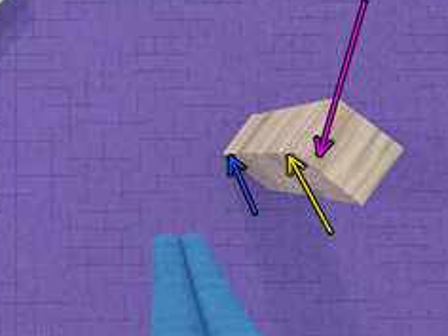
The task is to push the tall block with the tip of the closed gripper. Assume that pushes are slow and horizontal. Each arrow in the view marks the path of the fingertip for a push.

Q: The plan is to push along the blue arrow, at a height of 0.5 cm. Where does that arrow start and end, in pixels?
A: From (255, 213) to (230, 157)

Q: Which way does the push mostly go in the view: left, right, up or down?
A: up

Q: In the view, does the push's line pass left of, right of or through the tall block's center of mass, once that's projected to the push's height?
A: Left of it

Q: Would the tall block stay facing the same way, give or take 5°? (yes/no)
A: no
